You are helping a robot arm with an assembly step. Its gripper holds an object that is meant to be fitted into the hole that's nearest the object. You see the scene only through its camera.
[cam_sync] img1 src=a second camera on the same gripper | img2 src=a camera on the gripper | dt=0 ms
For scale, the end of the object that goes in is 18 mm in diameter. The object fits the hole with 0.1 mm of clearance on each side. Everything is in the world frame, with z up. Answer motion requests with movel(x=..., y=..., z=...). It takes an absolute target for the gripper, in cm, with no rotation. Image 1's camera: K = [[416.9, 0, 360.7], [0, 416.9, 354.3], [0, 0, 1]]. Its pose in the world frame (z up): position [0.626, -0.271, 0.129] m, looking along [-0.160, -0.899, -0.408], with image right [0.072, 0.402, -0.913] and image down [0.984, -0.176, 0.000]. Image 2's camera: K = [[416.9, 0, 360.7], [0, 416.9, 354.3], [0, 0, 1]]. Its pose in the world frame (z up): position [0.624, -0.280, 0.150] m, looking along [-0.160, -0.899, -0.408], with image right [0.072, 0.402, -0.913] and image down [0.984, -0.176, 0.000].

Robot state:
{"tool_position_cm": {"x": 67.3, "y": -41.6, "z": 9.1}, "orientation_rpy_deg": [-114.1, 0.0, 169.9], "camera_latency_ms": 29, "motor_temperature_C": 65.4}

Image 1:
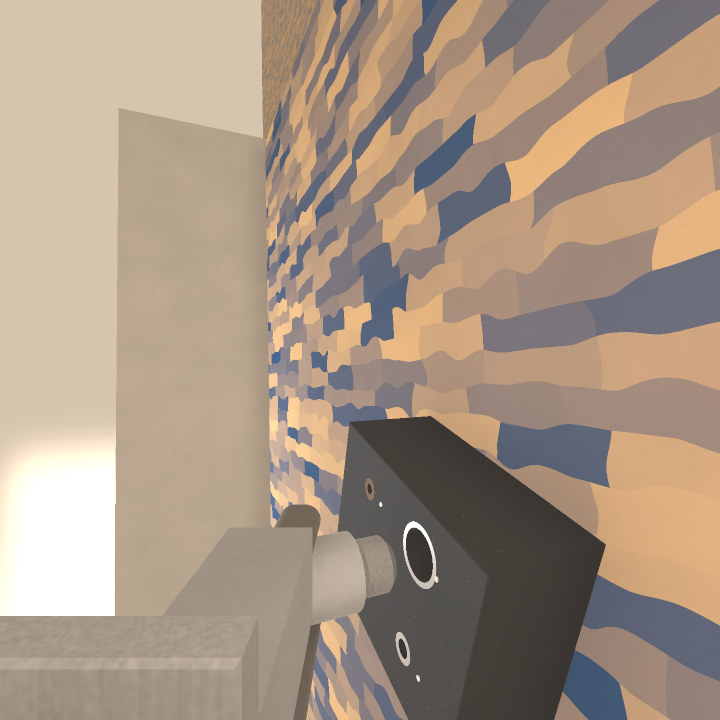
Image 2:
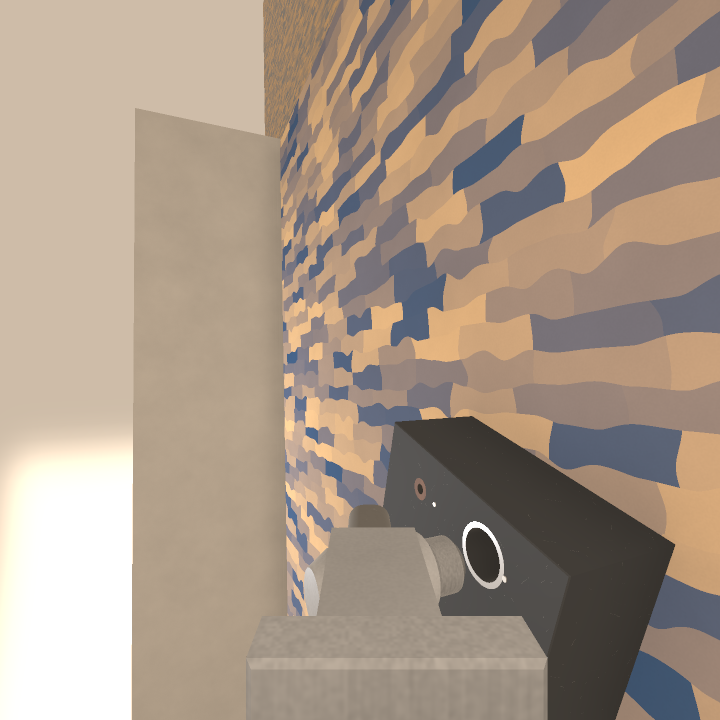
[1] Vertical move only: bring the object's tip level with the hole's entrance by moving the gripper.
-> movel(x=67.3, y=-41.6, z=7.8)
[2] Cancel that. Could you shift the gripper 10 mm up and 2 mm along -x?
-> movel(x=67.1, y=-41.6, z=10.1)
